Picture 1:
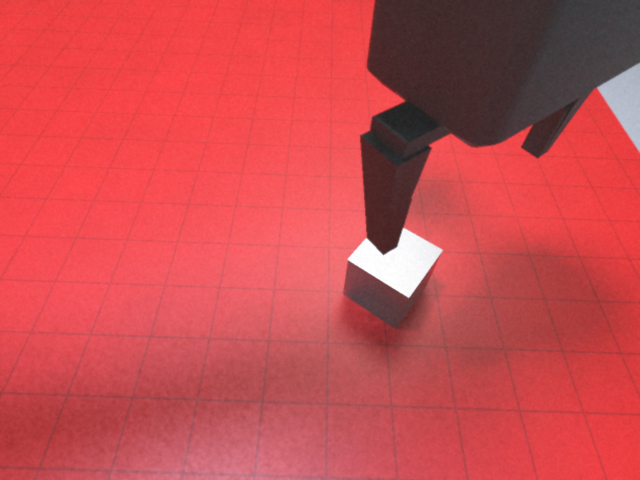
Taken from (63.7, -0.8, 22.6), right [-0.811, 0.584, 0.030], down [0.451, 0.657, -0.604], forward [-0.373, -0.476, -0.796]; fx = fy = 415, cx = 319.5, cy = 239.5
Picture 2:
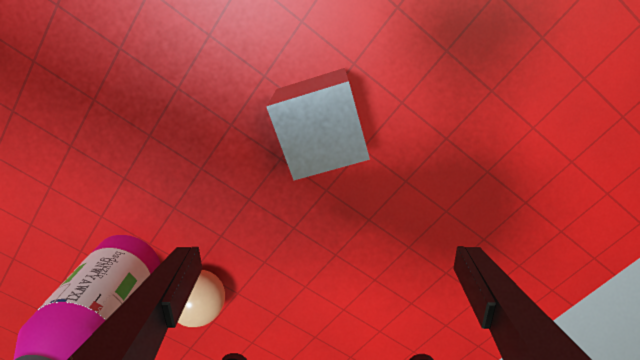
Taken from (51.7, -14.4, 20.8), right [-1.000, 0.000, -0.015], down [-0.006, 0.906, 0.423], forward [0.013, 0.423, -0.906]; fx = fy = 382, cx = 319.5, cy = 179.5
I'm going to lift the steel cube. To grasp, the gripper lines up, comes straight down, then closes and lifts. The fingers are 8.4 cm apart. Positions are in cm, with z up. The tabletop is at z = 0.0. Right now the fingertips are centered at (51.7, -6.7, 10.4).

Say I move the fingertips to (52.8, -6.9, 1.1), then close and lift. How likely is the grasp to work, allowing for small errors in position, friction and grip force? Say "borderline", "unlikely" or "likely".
borderline

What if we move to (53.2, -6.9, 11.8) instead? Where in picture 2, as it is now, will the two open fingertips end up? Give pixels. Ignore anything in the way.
(137, 277) and (418, 277)

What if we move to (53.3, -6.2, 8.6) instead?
(174, 237) and (393, 237)

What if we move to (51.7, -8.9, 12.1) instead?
(171, 226) and (487, 225)
